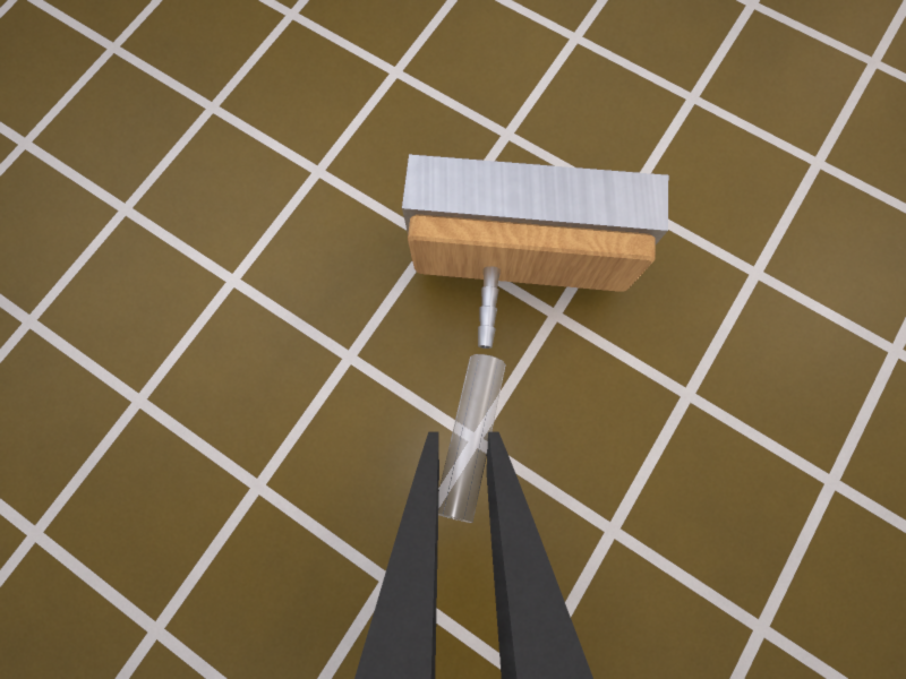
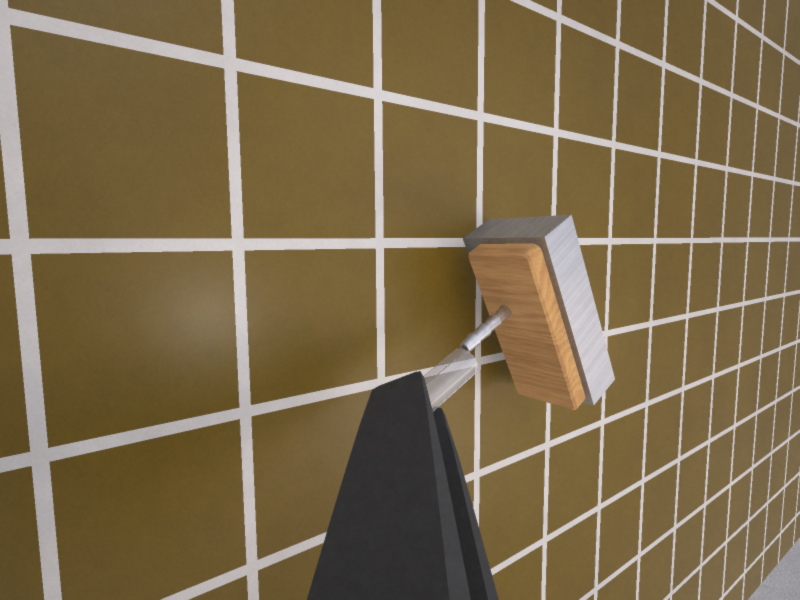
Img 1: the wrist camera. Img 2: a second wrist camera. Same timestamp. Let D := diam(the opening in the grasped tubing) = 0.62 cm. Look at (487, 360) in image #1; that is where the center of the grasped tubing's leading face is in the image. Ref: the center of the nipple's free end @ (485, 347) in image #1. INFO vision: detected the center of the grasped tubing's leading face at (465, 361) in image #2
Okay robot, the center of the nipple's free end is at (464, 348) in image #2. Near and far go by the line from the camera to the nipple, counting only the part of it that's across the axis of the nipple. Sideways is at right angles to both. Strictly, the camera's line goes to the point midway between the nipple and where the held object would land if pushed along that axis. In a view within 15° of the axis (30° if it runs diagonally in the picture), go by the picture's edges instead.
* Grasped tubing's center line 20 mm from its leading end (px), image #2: (432, 390)
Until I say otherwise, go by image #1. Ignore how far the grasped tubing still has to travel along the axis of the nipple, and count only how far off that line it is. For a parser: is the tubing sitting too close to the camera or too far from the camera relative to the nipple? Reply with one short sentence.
It is too close to the camera.
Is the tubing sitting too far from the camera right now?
No
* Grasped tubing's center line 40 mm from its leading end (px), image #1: (459, 489)
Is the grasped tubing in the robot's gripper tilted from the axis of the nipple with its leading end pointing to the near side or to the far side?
Far side
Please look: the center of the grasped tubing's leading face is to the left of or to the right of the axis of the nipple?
Right
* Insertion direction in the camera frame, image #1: [0.10, -0.97, 0.24]
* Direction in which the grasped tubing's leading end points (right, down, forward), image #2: [0.67, -0.42, 0.62]
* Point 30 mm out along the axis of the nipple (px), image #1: (476, 440)
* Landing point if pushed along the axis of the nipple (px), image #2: (474, 352)
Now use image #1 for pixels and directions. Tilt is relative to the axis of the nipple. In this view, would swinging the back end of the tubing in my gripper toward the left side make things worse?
Yes
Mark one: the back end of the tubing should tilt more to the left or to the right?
right
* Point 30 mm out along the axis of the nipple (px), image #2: (410, 396)
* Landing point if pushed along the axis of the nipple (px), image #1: (489, 343)
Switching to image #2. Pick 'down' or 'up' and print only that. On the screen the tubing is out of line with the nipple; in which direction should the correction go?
up
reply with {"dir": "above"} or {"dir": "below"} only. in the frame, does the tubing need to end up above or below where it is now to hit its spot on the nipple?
{"dir": "above"}
